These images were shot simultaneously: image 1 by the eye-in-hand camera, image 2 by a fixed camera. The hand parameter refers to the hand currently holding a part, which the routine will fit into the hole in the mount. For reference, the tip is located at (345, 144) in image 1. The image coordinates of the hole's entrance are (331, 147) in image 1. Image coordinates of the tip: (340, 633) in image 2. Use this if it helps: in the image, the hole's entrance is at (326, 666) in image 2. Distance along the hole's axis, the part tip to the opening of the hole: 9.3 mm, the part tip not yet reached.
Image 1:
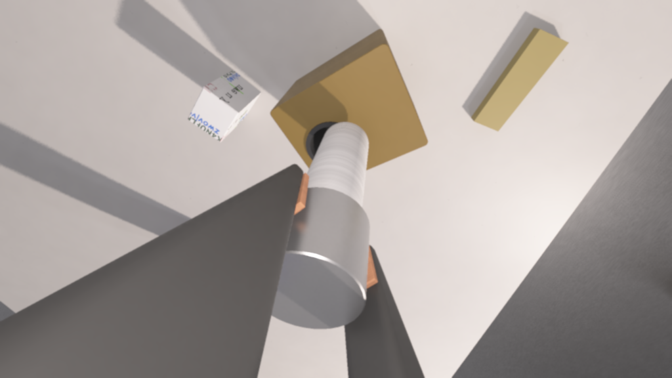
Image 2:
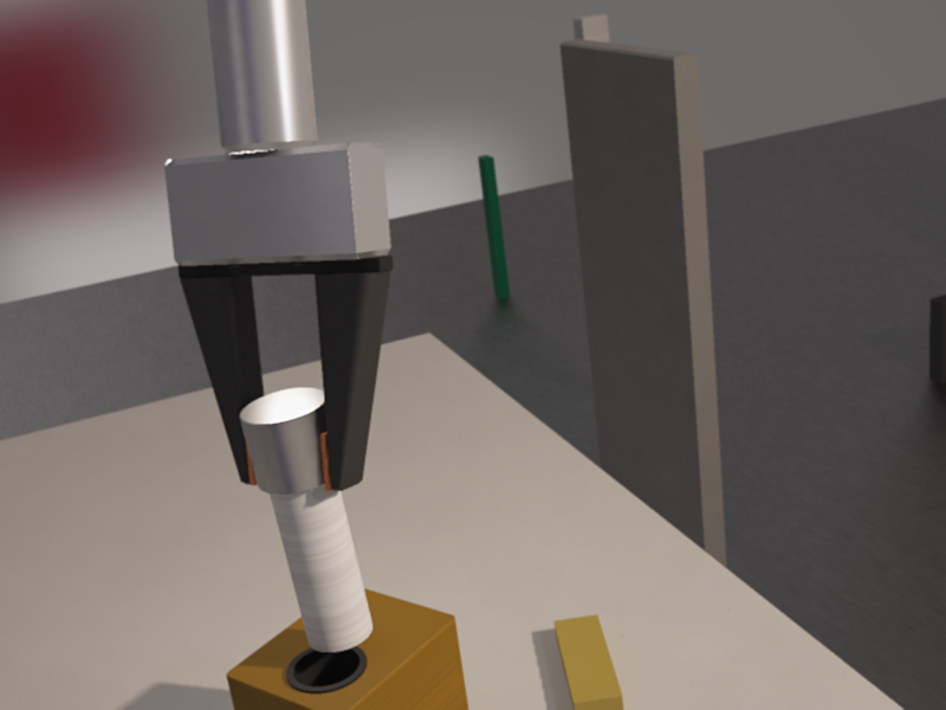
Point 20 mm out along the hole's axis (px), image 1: (327, 161)
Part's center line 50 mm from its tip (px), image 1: (334, 184)
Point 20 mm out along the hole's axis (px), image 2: (319, 628)
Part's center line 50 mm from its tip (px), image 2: (316, 537)
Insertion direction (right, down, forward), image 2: [0.12, 0.93, 0.35]
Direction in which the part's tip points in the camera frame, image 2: [0.18, 0.93, 0.33]
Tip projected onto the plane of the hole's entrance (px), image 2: (343, 650)
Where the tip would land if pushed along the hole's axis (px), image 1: (346, 138)
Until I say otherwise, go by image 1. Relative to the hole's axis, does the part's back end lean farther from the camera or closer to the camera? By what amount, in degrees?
Closer, 1.9°
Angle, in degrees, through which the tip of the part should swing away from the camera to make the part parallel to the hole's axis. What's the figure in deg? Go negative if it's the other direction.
-1.9
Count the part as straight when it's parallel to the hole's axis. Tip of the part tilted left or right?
Right
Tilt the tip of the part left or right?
Left
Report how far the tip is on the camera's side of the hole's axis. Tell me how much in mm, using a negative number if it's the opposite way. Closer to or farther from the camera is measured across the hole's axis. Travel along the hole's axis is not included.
9
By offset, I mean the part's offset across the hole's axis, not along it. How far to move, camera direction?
9 mm away from the camera.
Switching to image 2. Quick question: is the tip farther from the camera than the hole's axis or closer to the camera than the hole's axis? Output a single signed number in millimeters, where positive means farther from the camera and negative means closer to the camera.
10
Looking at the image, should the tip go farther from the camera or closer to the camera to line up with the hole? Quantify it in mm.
Closer, 10 mm
